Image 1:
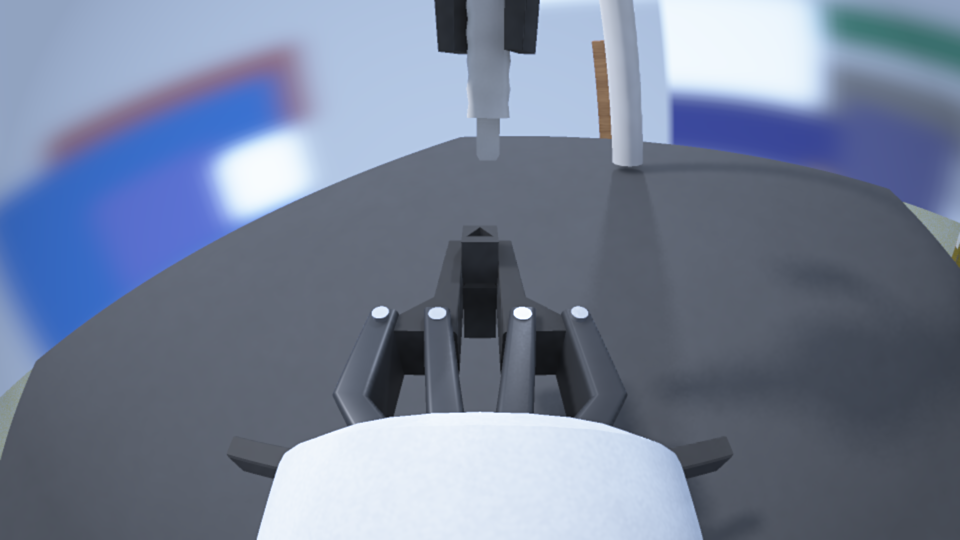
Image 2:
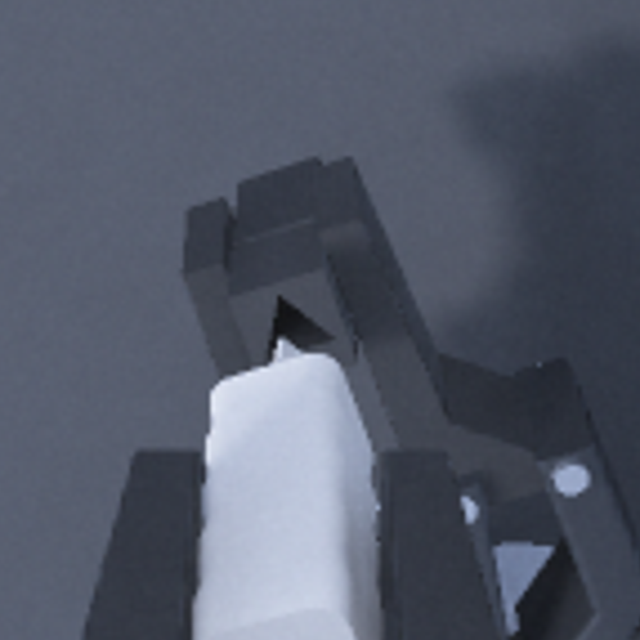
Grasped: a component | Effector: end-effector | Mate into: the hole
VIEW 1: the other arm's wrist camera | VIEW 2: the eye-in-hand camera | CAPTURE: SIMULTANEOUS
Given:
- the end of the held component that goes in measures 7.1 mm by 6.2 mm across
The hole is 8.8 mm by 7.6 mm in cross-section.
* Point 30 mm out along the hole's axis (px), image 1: [479, 141]
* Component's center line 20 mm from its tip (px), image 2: [292, 462]
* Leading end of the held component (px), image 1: [487, 159]
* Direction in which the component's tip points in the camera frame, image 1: [0.00, 0.86, 0.50]

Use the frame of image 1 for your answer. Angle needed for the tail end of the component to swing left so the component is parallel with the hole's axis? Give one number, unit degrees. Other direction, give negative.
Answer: 0
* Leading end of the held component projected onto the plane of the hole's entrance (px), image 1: [487, 224]
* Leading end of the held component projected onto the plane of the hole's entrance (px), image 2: [293, 272]
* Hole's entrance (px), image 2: [293, 332]
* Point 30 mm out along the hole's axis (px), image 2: [292, 462]
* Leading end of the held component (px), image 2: [292, 363]
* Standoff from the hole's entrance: 22.9 mm
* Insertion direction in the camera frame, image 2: [0.01, -0.56, 0.83]
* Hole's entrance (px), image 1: [479, 233]

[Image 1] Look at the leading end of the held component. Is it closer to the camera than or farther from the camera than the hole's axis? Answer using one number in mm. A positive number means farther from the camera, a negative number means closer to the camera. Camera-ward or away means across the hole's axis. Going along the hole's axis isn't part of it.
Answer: 7.1

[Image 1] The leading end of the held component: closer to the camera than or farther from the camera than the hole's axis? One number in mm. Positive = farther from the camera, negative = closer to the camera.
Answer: 7.1
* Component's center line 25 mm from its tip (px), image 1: [488, 81]
